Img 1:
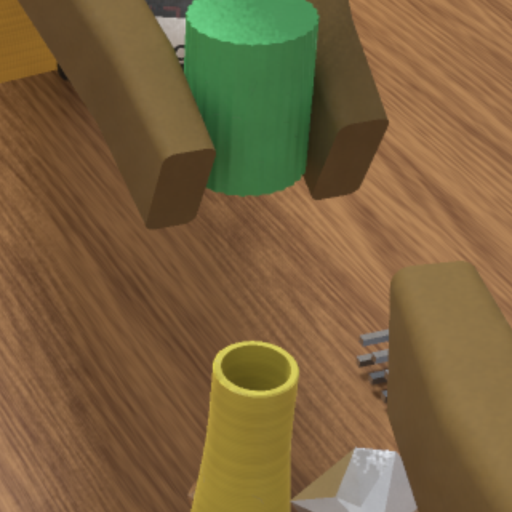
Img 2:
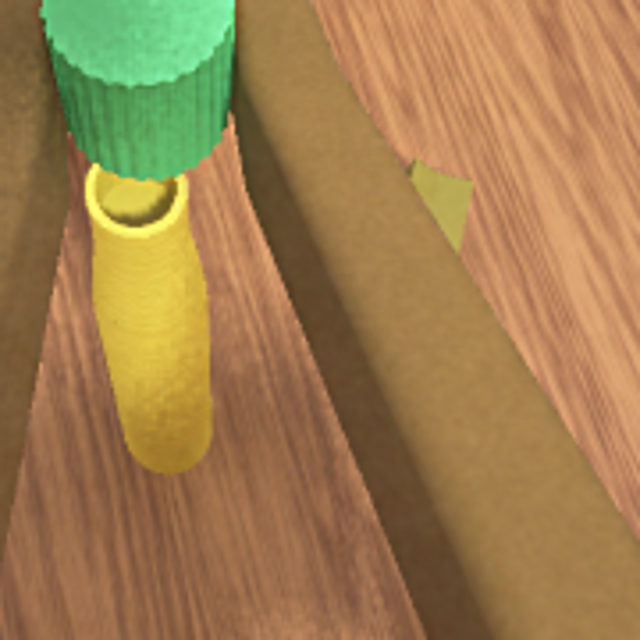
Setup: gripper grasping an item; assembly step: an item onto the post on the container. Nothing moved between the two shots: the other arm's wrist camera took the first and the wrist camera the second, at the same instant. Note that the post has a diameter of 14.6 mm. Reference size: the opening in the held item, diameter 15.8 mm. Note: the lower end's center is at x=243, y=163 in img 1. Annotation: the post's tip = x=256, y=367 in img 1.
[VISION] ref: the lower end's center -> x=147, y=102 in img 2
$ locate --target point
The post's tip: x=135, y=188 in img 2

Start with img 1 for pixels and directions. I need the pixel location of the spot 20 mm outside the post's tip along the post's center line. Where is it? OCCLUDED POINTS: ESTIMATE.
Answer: x=265, y=274

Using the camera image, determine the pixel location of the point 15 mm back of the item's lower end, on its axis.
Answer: x=248, y=78

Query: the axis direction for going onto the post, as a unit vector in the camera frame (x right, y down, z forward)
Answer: [0.02, 0.78, 0.62]

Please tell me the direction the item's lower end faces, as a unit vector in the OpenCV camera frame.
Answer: [0.04, 0.81, 0.58]

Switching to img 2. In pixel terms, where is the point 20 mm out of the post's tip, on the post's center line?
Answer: x=127, y=126

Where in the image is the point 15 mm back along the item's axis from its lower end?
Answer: x=141, y=45

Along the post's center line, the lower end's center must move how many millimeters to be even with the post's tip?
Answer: 38 mm

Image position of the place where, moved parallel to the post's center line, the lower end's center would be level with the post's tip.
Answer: x=159, y=226

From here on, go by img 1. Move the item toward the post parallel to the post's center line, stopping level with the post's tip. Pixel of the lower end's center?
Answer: x=226, y=348

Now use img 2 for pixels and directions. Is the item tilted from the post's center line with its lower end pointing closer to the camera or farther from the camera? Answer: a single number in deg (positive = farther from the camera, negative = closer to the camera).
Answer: 2.9

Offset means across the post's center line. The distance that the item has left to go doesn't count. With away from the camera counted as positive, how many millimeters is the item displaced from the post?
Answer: -6 mm

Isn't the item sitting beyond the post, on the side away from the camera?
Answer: No

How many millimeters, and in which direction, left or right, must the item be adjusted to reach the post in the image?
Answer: 3 mm, left

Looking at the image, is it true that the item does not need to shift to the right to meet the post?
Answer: Yes

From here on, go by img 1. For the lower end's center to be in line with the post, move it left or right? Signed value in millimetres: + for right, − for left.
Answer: 5

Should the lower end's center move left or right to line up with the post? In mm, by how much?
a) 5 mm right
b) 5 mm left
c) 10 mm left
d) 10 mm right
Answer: a
